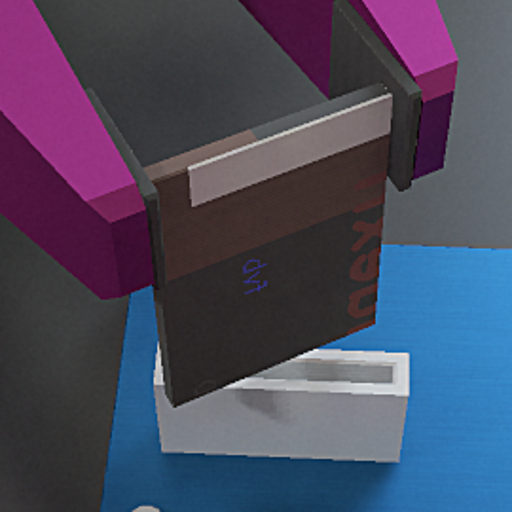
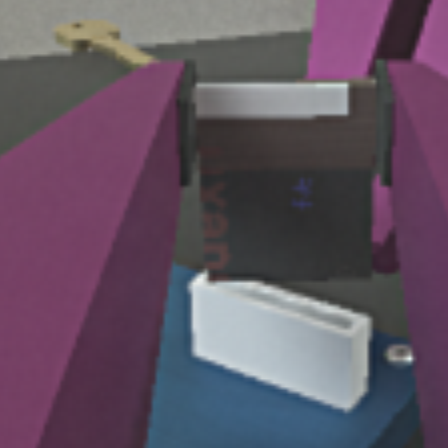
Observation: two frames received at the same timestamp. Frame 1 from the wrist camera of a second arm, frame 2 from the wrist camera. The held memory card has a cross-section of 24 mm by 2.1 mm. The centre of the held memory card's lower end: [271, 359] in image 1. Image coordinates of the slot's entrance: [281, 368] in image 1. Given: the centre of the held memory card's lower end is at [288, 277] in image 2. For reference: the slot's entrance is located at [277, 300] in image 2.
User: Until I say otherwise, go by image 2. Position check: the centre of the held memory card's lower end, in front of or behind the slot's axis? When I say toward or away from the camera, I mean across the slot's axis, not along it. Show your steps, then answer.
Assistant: Image 2: leading end at [288, 277], slot at [277, 300]
Image 1: leading end at [271, 359], slot at [281, 368]
Let g be the gap along the axis, d the offset away from image 2's camera, and s the offset to the right in image 2
s ≈ 1.6 mm
In image 2 it looks 3.4 mm out along the axis: 0.83 g + 0.56 d = 3.4
In image 1 it looks 0.9 mm out along the axis: 0.58 g - 0.72 d - 0.39 s = 0.9
Solving: g = 3.6 mm, d = 0.8 mm
Answer: Behind
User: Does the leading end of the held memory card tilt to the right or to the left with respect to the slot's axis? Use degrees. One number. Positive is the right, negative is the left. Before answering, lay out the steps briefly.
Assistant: Leading end at [288, 277]
30 mm back along its center line: [285, 95]
If it were straight, that would be at [289, 90]
The difference has a component of 4.2 px to the left
At about 7.48 px/mm, that's 4.2 / 7.48 = 0.6 mm
Its rear end leans asin(0.6 / 30) = 1° that way, so its leading end points to the right
Answer: +1
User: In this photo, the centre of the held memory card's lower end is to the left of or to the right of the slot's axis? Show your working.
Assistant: Leading end at [288, 277], slot at [277, 300]
Gap along the axis ≈ 3.6 mm
Pushed straight in, it lands at [288, 297]
Its miss has a component of 10.8 px to the right
Scale that way ≈ 6.79 px/mm
Offset = 10.8 / 6.79 = 1.6 mm
Answer: Right
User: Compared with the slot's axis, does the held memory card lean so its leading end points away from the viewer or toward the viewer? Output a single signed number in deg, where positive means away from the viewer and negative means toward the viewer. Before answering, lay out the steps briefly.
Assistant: If it were straight, the held memory card would be seen about 57° from end-on
It's seen about 54° from end-on
Its rear end leans 57 - 54 = 3° toward the viewer, so its leading end points away from the viewer
Answer: +3
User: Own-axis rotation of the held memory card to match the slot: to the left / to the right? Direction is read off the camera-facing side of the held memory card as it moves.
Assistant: Left
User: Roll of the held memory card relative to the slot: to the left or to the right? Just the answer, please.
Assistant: Right
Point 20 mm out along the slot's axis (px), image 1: [282, 249]
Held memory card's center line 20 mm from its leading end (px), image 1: [269, 226]
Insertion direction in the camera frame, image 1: [-0.01, 0.54, 0.84]
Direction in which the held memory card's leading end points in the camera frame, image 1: [0.00, 0.58, 0.81]
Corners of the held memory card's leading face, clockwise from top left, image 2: [207, 274], [370, 272], [371, 280], [206, 282]
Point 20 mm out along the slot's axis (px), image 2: [277, 182]
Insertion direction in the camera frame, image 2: [0.00, 0.95, 0.30]
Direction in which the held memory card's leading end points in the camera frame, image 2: [0.02, 0.94, 0.35]
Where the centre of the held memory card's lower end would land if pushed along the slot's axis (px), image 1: [272, 379]
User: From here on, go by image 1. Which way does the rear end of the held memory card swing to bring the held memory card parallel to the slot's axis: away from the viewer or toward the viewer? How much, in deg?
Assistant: 3 degrees toward
